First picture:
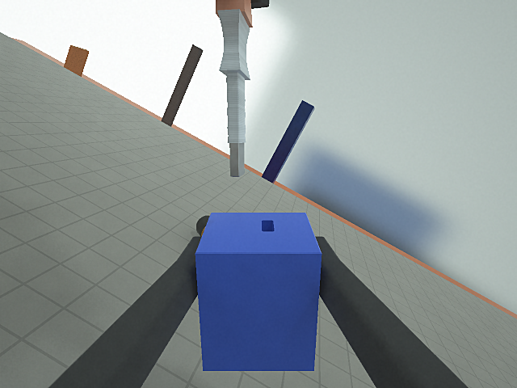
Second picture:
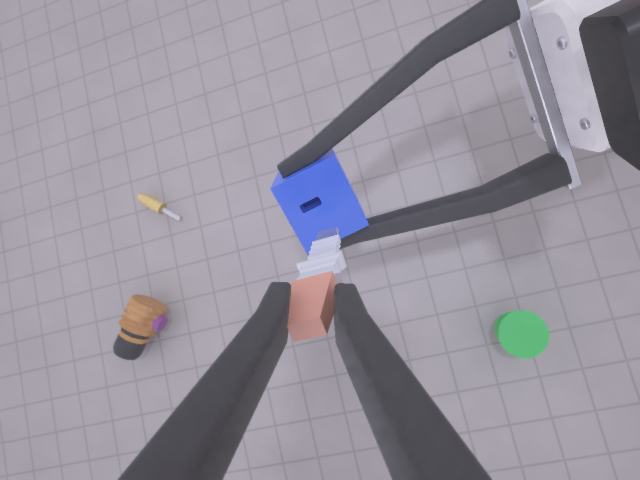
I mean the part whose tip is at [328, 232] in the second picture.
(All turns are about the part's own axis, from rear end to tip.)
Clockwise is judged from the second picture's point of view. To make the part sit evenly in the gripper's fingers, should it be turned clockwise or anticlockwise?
clockwise
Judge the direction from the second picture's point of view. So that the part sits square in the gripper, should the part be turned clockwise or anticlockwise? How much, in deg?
21° clockwise
